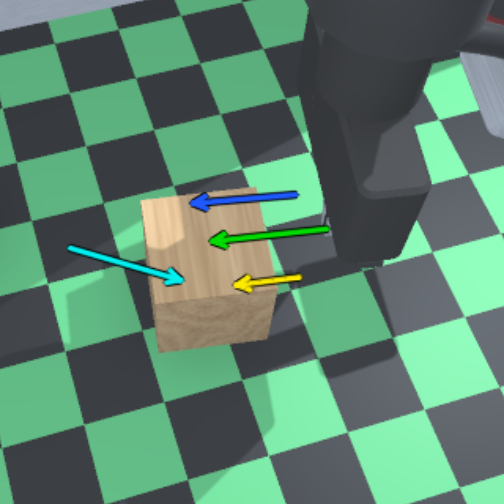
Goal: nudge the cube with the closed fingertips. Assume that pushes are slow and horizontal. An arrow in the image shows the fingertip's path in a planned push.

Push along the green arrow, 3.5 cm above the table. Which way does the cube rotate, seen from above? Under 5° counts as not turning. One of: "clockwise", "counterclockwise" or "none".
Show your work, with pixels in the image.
The push goes from [326, 228] to [212, 241].
In the image, it goes mostly left.
The center of mass is at [206, 272].
The push's line passes above the center of mass.
Pushing left, above the center of mass, turns it counterclockwise.
Answer: counterclockwise
